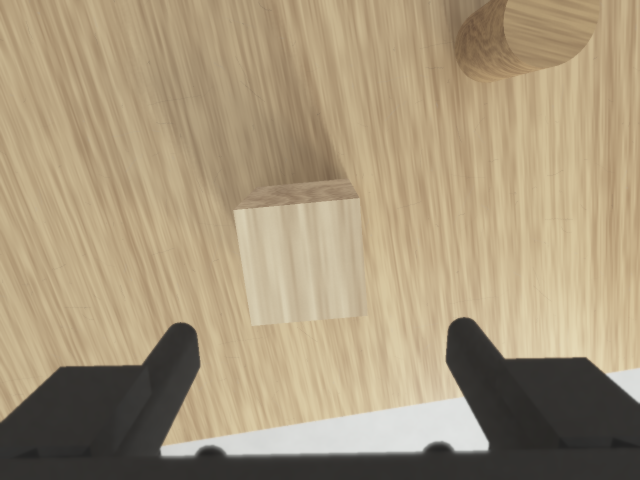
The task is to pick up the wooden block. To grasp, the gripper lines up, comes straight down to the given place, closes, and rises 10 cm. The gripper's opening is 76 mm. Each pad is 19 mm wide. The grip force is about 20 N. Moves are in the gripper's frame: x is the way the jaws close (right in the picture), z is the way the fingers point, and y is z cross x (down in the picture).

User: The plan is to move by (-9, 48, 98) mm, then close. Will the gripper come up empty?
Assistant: Yes.
